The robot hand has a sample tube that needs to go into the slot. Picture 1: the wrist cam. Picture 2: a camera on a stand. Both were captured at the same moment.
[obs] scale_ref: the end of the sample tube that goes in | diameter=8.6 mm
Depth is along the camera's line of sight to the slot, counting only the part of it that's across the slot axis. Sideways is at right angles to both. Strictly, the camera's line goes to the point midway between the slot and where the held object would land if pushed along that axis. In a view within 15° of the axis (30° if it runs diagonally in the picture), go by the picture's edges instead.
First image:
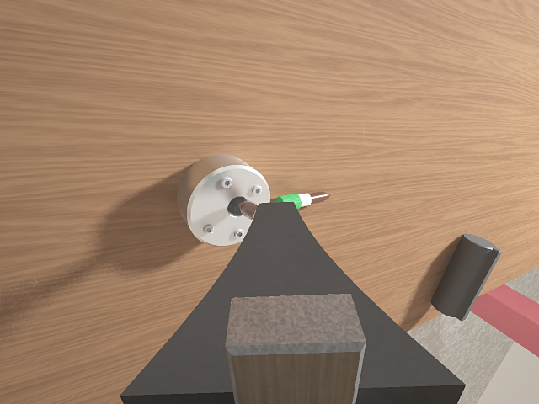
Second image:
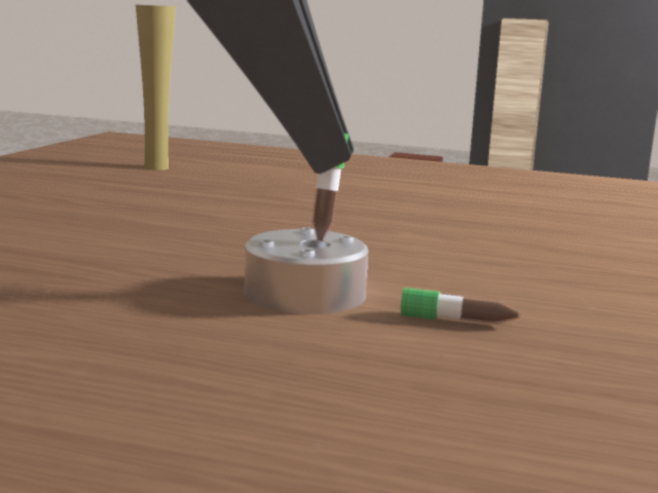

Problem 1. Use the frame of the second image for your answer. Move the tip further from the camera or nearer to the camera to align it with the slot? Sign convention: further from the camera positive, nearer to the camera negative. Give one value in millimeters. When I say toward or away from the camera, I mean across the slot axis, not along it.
-0.7
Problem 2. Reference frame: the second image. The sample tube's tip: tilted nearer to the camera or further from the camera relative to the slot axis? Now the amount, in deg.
Nearer, 10°
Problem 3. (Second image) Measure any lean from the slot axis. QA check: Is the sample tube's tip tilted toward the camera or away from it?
The tip is tilted 10° toward the camera.
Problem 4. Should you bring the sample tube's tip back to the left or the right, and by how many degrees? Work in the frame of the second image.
The right, 5°
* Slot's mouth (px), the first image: (238, 206)
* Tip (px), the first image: (240, 205)
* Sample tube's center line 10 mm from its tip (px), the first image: (249, 209)
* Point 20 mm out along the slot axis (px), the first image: (254, 223)
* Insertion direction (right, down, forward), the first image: [-0.49, -0.40, 0.77]
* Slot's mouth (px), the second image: (315, 243)
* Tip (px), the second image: (319, 242)
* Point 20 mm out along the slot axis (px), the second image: (317, 194)
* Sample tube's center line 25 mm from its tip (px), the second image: (328, 180)
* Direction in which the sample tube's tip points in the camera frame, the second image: [-0.14, 0.99, 0.09]
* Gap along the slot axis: 0.4 mm
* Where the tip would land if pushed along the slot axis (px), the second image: (319, 243)
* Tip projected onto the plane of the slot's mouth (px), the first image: (240, 204)
